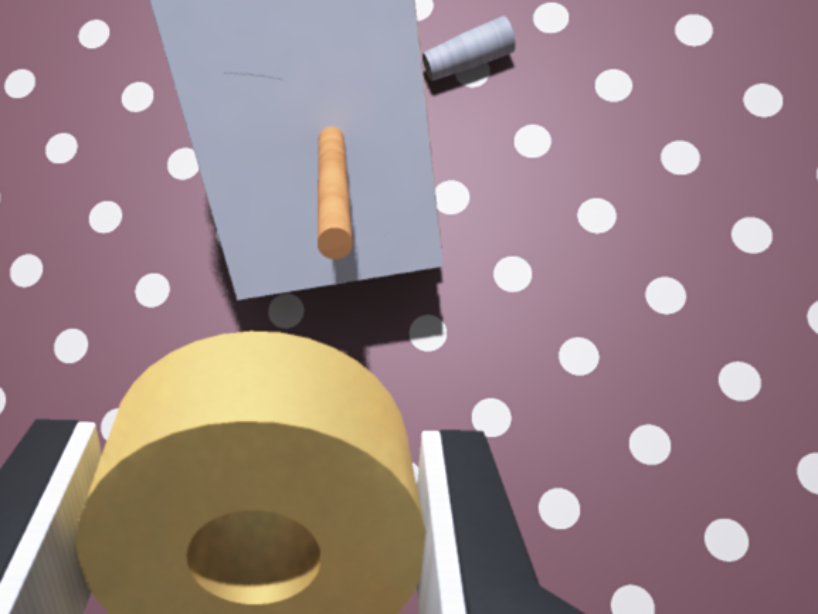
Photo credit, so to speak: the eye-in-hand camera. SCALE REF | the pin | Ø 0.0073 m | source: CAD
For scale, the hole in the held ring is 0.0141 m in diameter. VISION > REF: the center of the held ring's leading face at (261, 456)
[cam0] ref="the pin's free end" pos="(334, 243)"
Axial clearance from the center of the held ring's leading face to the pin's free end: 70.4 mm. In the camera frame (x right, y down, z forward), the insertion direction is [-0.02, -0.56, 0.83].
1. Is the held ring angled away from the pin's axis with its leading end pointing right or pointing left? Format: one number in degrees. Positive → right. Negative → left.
-1
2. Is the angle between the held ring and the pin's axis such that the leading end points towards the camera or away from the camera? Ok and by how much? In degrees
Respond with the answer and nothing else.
Away, 2°
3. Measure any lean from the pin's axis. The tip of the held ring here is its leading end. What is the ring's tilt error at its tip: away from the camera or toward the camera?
The tip is off by 2° away from the camera.
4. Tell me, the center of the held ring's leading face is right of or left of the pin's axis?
Left
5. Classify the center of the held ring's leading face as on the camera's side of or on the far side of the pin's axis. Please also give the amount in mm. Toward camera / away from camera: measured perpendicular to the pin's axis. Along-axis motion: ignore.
Camera's side, 4.7 mm
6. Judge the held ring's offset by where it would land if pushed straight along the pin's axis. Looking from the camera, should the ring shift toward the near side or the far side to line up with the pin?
Far side
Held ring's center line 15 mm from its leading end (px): (255, 547)
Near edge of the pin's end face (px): (335, 227)
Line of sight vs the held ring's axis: 40°
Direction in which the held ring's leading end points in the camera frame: [-0.04, -0.53, 0.85]
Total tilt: 3°
